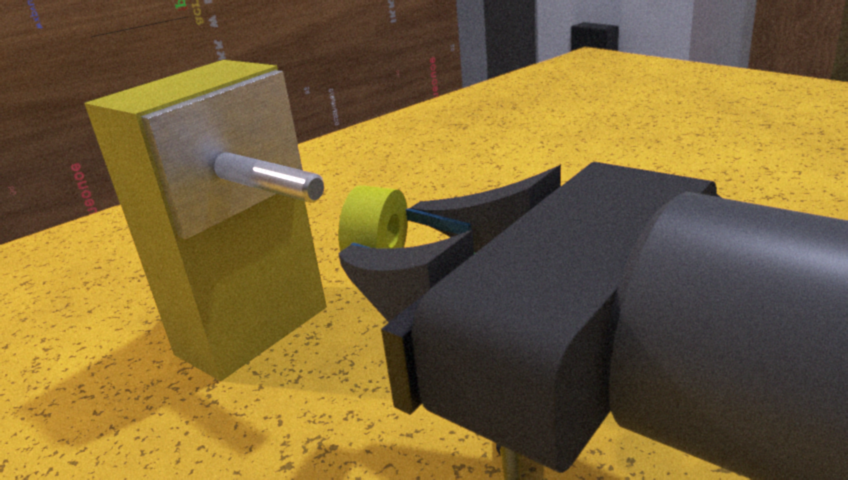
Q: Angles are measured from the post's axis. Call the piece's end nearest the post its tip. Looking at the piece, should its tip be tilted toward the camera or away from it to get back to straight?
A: away
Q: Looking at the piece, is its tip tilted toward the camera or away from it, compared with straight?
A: toward
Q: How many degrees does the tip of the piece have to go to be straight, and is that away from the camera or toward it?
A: 17°, away from the camera
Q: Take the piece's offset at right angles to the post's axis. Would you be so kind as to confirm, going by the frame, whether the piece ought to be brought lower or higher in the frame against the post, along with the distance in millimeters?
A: Higher, 8 mm
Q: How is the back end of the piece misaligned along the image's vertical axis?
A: Tilted up
